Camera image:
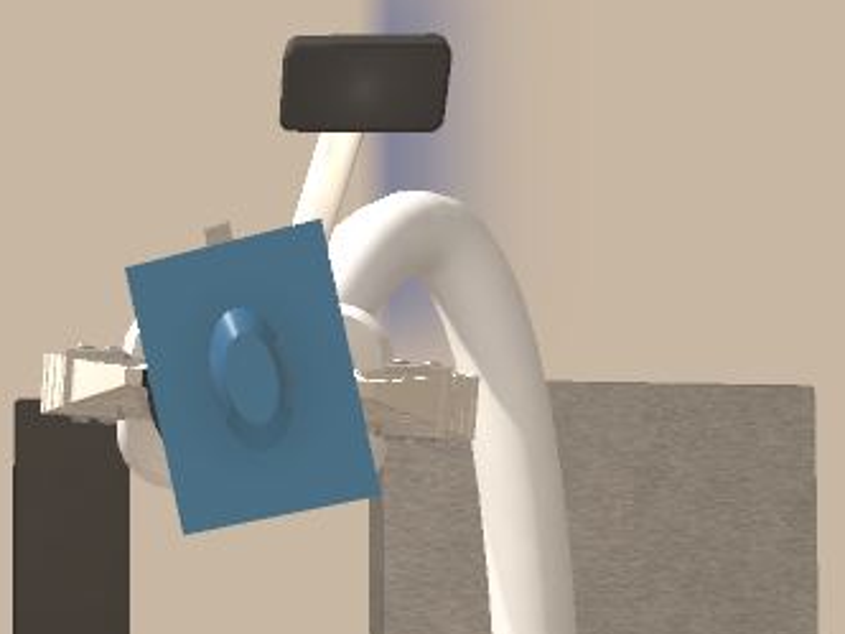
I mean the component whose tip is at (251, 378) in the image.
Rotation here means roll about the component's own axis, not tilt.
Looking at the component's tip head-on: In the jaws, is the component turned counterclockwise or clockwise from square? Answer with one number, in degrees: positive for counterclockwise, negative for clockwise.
16.3
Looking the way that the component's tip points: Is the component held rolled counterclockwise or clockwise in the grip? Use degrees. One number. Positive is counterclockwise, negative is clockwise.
-16.3
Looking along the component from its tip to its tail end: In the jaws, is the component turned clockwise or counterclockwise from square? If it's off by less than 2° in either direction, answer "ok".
counterclockwise
